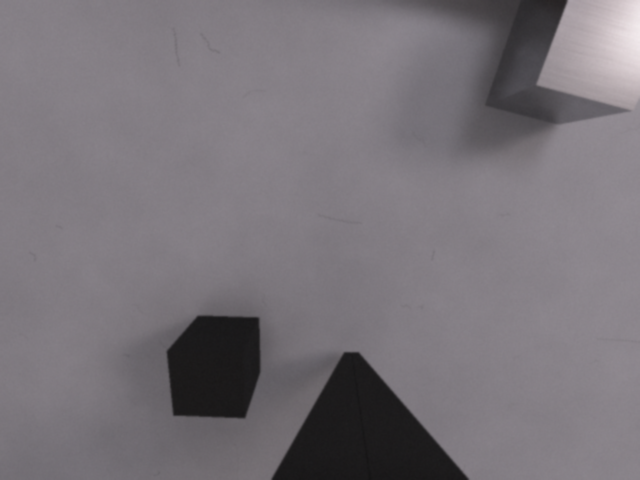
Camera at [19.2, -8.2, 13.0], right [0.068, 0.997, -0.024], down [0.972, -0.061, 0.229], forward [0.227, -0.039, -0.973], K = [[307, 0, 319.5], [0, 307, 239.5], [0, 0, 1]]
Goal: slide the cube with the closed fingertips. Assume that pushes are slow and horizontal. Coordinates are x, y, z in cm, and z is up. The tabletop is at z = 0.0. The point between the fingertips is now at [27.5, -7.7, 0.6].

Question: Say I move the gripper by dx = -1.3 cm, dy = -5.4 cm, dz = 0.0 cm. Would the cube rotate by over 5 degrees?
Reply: Yes

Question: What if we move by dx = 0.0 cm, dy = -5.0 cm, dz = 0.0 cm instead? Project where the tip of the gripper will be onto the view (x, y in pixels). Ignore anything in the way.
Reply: [243, 361]

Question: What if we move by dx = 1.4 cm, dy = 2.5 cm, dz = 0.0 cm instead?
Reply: [406, 380]
